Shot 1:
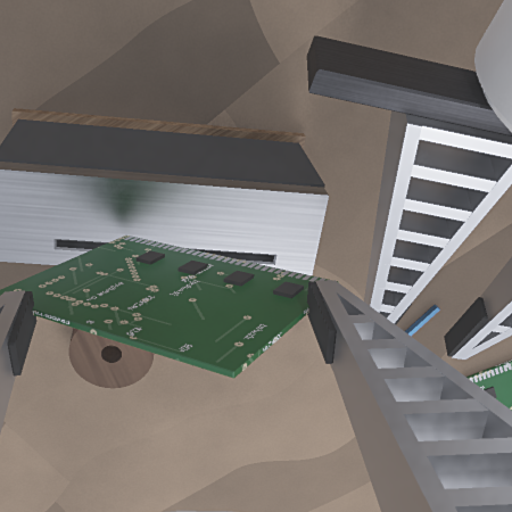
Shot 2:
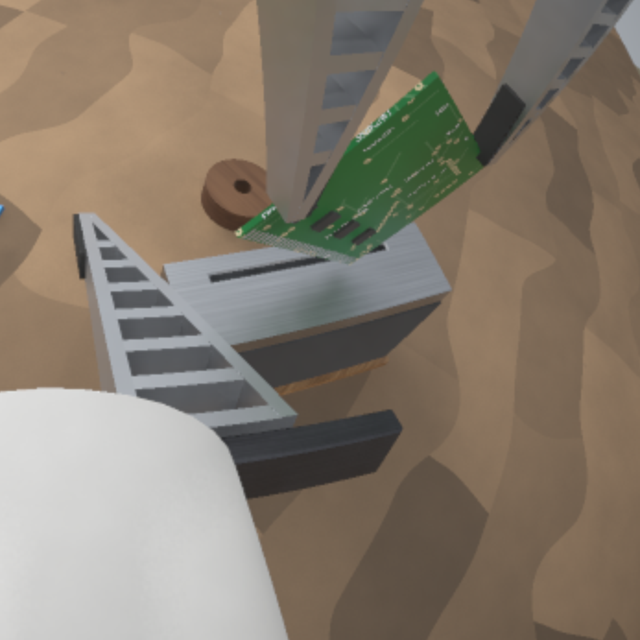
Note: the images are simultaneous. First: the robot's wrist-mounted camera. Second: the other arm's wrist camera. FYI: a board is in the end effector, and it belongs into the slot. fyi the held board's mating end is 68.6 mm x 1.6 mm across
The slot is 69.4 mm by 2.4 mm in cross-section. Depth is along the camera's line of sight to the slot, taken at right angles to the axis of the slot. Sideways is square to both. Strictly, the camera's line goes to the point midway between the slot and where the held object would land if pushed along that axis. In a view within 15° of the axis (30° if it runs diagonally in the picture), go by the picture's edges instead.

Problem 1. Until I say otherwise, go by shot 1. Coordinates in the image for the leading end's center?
(223, 258)

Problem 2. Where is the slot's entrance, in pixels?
(166, 252)

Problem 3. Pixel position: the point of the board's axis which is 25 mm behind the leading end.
(174, 287)

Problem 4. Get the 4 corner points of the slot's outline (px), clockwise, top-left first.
(57, 240), (273, 256), (272, 262), (57, 247)

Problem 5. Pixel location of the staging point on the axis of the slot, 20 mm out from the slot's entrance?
(167, 281)

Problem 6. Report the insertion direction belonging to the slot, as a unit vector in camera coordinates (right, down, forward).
[-0.04, -0.52, 0.85]

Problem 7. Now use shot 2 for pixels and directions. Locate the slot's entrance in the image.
(306, 260)

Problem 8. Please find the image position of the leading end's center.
(303, 251)

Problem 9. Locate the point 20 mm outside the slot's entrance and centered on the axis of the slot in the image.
(329, 222)

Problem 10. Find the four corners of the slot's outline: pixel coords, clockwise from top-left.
(211, 274), (383, 243), (386, 248), (213, 280)

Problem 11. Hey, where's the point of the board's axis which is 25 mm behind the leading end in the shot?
(375, 199)

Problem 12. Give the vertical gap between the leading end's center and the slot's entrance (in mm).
23

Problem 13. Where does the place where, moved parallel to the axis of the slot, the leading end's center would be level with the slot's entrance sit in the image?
(278, 294)

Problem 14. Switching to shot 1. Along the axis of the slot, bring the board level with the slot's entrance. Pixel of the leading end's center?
(217, 227)

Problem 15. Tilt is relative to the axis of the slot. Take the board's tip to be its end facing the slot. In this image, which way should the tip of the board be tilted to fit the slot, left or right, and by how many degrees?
Left, 34 degrees

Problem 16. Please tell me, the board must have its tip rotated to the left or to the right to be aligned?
To the left.

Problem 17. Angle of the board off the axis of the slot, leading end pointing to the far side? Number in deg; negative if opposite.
10

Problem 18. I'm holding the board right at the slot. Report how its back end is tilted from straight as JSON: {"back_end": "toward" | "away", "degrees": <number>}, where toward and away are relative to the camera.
{"back_end": "toward", "degrees": 10}

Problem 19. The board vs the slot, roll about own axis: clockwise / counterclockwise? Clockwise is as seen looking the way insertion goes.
Counterclockwise

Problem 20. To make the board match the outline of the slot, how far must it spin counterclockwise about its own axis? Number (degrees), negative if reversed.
-7

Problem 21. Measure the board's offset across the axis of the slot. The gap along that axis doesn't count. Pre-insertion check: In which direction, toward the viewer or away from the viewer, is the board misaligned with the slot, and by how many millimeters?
Toward the viewer, 7 mm
